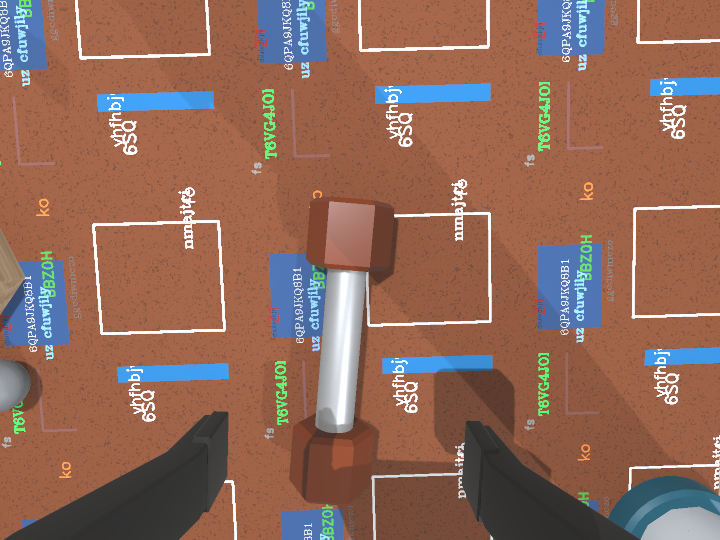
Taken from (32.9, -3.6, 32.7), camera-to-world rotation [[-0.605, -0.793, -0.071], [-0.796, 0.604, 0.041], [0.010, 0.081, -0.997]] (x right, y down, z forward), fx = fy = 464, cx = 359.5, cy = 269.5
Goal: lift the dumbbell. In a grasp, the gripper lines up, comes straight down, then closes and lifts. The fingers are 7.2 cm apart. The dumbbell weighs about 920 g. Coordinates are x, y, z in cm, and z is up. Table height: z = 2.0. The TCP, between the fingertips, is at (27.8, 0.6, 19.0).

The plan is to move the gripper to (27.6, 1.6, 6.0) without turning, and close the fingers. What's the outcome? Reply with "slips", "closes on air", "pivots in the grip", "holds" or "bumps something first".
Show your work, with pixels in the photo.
Open fingertips: (277, 356) and (400, 361)
Their height above the table: 4.0 cm
Way in: clear.
Between the pads: nothing. They close 0.5 cm short of it.
Answer: closes on air

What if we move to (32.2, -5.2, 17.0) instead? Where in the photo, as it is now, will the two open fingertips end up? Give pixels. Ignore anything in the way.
(299, 216) and (513, 226)

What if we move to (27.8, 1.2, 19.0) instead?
(214, 454) and (449, 463)

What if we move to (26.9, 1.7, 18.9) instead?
(220, 487) and (452, 495)

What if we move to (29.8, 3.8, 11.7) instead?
(190, 381) and (346, 387)

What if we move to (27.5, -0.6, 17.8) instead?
(271, 414) and (488, 422)

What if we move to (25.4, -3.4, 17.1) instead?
(378, 407) and (585, 415)

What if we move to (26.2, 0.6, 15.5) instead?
(279, 435) and (467, 442)
